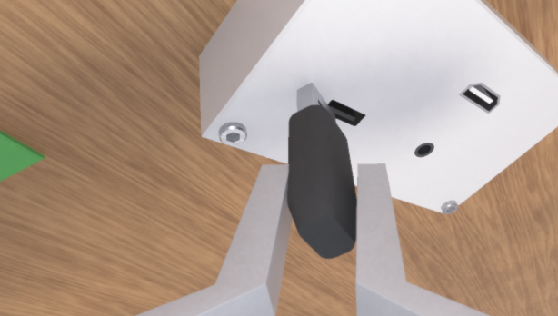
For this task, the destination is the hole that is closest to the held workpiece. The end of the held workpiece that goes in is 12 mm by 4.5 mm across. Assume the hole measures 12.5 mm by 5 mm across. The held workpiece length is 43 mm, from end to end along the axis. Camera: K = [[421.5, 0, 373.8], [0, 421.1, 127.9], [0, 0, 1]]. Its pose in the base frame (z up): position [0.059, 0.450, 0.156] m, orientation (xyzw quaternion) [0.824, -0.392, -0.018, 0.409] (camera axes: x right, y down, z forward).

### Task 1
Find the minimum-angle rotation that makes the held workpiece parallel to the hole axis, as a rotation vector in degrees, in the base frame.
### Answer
[12, -1, 0]
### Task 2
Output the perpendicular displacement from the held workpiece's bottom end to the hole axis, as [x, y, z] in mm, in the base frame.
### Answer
[0.4, -10.0, 0.0]
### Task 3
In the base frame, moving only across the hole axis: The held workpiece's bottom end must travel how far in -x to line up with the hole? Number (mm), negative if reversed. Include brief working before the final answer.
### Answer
Move right ≈ 6.0 mm, along [0.83, -0.56, 0.00]
Move away from the camera ≈ 8.1 mm, along [-0.56, -0.83, 0.00]
x: 6.0 × 0.83 + 8.1 × -0.56 = 0.4 mm
Answer: -0.4
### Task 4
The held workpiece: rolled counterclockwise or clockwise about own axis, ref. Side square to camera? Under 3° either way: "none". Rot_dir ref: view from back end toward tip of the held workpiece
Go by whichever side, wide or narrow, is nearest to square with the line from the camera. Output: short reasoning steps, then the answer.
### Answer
Across its tip, its midline runs from (308, 107) to (324, 99)
Square to the camera, that would run from (307, 103) to (325, 102)
So it's rolled about 26° counterclockwise
Answer: counterclockwise
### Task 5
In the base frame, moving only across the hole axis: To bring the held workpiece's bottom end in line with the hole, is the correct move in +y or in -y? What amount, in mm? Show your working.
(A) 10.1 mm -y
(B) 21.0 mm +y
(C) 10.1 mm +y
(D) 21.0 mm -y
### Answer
Move right ≈ 6.0 mm, along [0.83, -0.56, 0.00]
Move away from the camera ≈ 8.1 mm, along [-0.56, -0.83, 0.00]
y: 6.0 × -0.56 + 8.1 × -0.83 = -10.1 mm
Answer: A
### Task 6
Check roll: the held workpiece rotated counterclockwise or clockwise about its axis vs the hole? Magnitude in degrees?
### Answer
clockwise, 24°
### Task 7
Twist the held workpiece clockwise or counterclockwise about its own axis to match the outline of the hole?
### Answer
counterclockwise
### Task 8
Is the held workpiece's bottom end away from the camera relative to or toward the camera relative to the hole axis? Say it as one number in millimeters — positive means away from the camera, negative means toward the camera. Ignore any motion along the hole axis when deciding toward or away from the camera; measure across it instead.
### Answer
-8.1
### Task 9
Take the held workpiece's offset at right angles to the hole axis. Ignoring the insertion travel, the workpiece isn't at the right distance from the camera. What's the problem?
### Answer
It's too close to the camera.
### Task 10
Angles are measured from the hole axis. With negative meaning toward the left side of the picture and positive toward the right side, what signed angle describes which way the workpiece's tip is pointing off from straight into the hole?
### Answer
+6°
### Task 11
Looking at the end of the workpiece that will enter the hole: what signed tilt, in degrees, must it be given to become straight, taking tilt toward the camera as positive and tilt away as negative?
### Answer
11°
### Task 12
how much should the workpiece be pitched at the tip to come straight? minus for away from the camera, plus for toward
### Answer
+11°
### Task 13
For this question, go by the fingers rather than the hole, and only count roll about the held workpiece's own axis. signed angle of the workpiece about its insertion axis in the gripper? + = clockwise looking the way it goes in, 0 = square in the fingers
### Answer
-26°
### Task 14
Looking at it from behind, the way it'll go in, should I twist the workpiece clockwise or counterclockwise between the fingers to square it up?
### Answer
clockwise
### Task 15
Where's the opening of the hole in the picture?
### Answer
(344, 113)
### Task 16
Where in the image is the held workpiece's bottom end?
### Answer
(316, 103)
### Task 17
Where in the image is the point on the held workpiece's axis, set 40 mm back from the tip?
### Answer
(326, 224)
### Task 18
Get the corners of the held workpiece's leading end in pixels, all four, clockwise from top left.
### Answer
(296, 89), (312, 81), (335, 115), (320, 123)
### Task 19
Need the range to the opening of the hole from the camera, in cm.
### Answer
11.5 cm
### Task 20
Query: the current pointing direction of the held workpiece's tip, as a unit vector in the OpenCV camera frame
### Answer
[-0.15, -0.59, 0.79]
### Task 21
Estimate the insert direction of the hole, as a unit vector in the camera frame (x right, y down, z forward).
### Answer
[-0.29, -0.69, 0.66]
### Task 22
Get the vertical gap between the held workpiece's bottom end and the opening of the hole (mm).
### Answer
1.4 mm
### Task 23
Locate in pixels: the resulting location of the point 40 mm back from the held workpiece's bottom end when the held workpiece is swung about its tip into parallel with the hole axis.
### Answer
(358, 239)
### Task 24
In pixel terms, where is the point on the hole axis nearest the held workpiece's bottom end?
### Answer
(345, 117)
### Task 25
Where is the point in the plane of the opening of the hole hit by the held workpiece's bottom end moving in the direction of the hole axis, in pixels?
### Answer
(315, 99)
